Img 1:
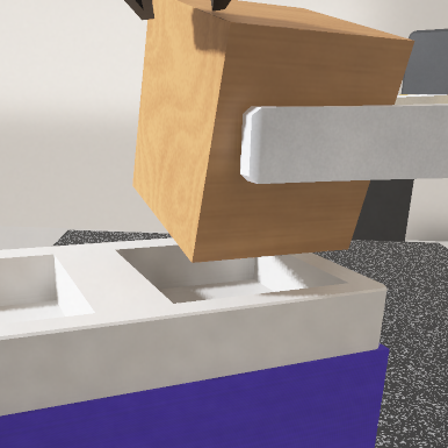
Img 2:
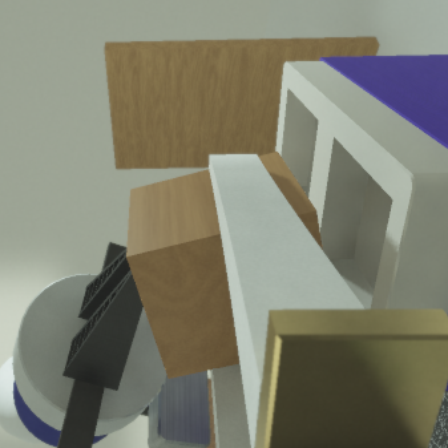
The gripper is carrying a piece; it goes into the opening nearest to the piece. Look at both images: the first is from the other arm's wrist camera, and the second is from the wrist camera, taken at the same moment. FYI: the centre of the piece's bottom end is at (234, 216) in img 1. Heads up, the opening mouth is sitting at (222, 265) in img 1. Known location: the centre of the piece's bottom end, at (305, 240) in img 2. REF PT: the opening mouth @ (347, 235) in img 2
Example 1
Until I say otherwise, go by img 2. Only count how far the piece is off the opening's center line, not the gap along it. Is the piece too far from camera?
No
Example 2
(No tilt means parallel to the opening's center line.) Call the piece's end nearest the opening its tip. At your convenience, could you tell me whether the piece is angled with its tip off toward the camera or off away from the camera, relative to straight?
Toward
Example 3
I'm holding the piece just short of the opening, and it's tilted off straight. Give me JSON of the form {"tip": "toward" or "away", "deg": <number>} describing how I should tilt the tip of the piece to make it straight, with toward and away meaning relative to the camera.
{"tip": "away", "deg": 7}
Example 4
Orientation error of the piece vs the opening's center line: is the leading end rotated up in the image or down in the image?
Up
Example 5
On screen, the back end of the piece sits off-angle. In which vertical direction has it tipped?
Down
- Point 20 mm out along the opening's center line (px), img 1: (226, 201)
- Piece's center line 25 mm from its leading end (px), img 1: (250, 136)
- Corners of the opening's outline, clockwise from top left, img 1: (114, 249), (256, 238), (349, 283), (173, 303)
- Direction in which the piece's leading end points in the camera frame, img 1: [-0.14, 0.85, 0.51]
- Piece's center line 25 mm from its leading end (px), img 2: (235, 257)
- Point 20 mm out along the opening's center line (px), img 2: (290, 236)
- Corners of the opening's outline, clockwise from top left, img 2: (333, 136), (392, 199), (362, 348), (316, 259)
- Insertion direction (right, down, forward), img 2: [1.00, -0.02, -0.01]
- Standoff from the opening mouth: 1.5 cm
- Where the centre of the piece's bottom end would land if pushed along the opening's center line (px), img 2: (350, 240)
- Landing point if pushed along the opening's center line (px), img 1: (232, 264)
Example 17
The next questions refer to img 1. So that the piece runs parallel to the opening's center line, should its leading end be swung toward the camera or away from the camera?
Toward
